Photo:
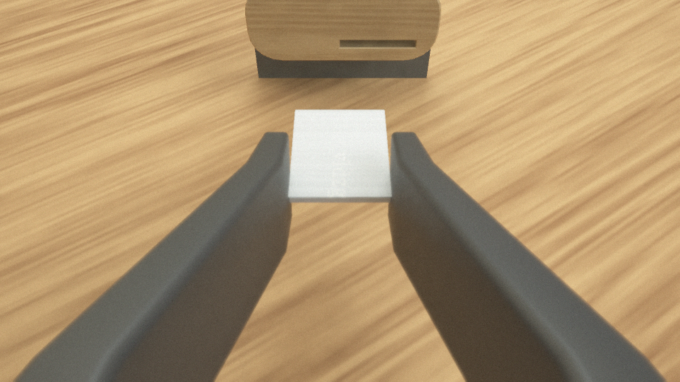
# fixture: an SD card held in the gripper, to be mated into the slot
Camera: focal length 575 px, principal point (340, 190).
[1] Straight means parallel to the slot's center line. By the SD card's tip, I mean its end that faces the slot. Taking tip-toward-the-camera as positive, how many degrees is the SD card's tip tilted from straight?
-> -2 degrees

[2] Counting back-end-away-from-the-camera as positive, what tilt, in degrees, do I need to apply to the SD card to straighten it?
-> 2 degrees

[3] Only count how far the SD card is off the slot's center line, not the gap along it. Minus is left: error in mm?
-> -11.9 mm

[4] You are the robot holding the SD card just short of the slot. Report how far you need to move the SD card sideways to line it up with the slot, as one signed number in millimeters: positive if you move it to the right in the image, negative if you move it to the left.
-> +11.9 mm

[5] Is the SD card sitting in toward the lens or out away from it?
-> in

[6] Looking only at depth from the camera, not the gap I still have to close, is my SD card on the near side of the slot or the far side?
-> It's on the near side.
